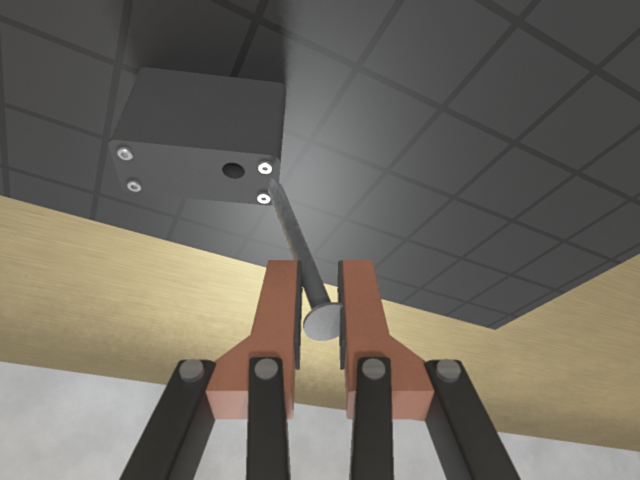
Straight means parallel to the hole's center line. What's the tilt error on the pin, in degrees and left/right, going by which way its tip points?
11.8° left

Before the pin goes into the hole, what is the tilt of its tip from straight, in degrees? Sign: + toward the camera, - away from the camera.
-20.1°

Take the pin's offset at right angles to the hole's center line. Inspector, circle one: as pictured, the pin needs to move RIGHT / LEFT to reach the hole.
Left

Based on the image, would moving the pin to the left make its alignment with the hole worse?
No
